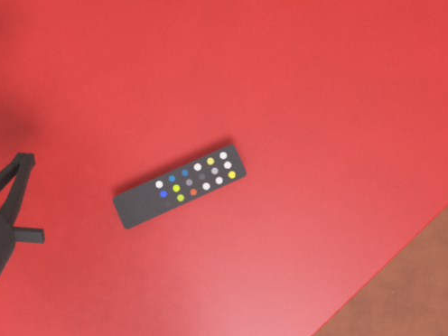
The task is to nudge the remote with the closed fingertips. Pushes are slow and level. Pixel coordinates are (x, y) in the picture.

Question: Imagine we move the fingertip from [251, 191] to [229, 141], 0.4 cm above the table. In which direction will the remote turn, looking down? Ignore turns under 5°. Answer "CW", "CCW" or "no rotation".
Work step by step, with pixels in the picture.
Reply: In the picture, it goes mostly up.
The center of mass is at [180, 186].
The push's line passes right of the center of mass.
Pushing up, right of the center of mass, turns it counterclockwise.
Answer: CCW
